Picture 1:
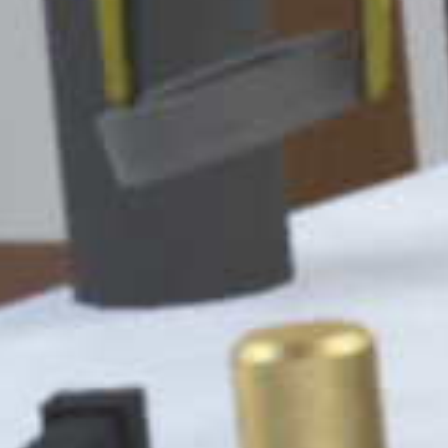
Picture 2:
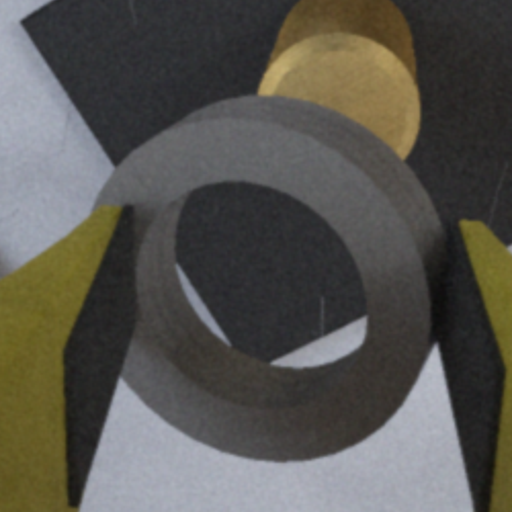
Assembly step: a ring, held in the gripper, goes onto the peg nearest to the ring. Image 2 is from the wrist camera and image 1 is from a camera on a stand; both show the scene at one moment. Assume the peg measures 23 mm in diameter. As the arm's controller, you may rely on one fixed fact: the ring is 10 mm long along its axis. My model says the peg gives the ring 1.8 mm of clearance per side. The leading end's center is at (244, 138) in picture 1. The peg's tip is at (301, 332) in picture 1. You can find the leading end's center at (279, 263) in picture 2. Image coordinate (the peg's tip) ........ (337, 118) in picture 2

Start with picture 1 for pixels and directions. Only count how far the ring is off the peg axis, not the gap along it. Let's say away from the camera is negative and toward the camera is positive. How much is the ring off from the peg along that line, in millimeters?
+8.1 mm

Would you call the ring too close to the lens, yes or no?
Yes

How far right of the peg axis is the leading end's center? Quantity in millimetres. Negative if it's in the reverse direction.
-5.7

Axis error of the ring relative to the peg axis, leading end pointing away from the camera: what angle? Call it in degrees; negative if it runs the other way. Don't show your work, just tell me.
-1

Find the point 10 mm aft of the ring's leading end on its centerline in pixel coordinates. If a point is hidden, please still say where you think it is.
(221, 76)

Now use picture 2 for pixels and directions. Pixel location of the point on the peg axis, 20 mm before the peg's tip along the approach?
(331, 164)

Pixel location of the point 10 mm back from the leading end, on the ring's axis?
(249, 297)

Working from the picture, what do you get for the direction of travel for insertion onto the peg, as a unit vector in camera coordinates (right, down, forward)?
[0.07, -0.35, 0.93]

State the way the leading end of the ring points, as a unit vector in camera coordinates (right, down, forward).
[0.32, -0.32, 0.89]

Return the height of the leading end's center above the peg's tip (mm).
31.8

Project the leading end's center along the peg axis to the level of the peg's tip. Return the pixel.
(297, 173)

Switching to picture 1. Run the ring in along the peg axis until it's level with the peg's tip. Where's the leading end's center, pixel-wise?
(265, 345)

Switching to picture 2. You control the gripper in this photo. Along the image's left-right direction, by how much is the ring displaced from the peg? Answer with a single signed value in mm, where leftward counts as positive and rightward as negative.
+4.2 mm

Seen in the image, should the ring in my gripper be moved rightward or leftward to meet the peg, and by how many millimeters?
Rightward, 4.2 mm
